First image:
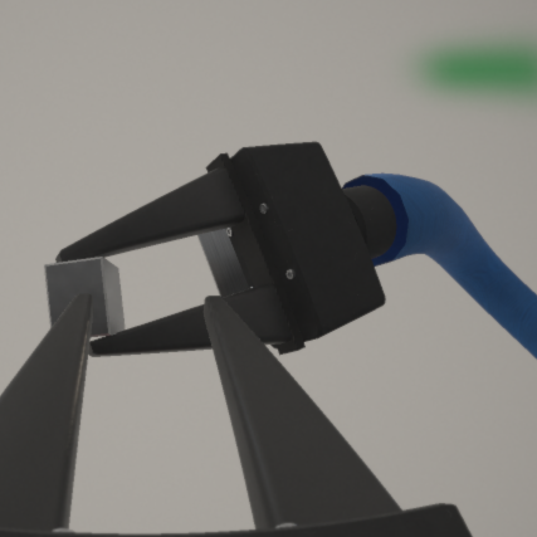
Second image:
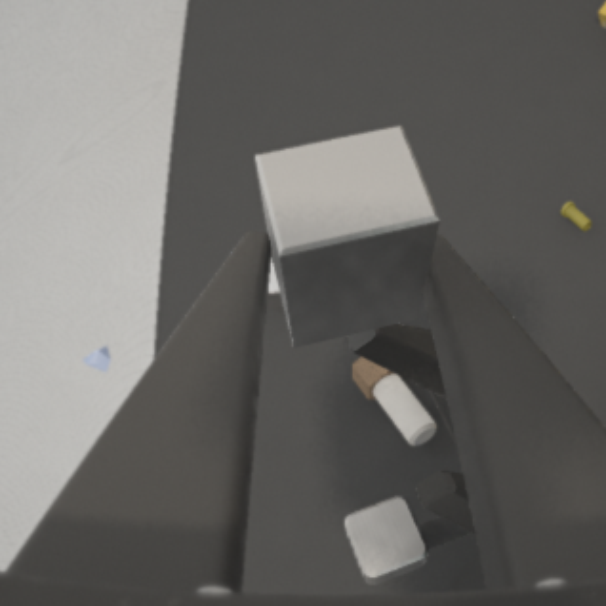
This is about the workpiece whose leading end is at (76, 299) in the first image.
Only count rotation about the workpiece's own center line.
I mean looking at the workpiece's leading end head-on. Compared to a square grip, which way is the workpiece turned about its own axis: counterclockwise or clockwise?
clockwise

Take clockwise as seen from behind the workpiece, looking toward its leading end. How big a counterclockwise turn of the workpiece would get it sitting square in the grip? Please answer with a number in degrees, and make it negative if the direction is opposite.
-14

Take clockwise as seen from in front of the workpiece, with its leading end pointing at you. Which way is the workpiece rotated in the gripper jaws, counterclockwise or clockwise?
clockwise
